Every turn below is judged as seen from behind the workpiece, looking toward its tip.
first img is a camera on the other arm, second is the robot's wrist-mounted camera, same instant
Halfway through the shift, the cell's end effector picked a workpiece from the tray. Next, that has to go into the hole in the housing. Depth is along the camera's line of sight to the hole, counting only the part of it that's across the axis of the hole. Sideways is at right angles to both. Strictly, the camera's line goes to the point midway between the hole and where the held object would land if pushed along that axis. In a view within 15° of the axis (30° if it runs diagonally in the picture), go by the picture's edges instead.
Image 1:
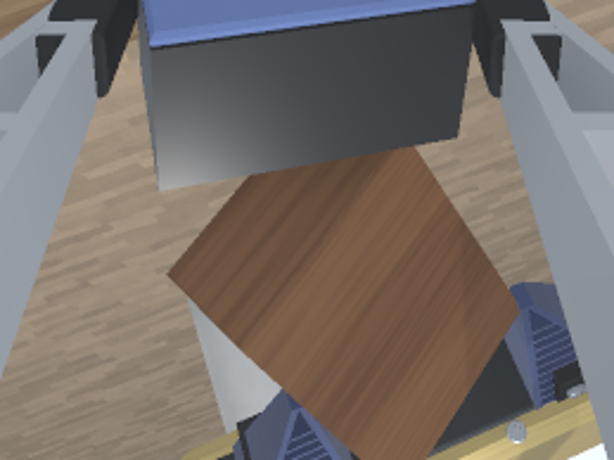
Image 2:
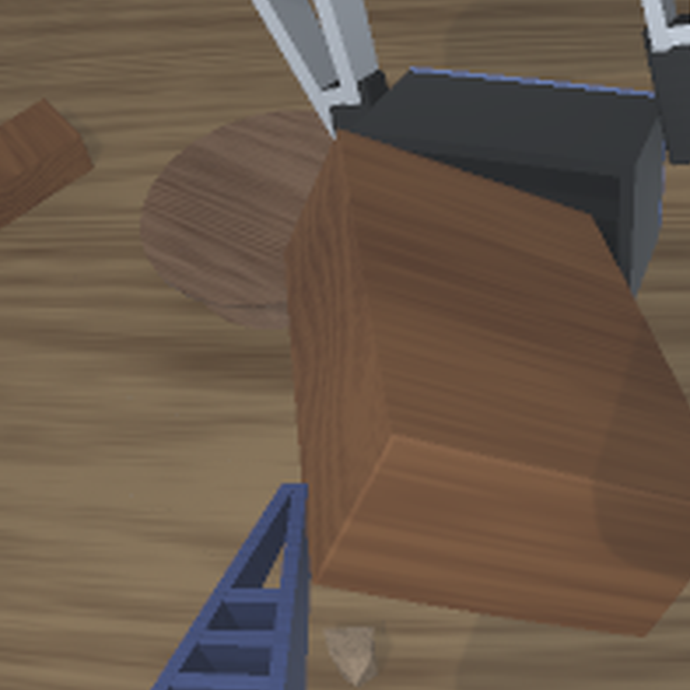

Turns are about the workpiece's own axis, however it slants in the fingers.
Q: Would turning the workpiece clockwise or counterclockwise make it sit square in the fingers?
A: Counterclockwise
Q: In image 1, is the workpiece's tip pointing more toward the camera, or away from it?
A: Toward
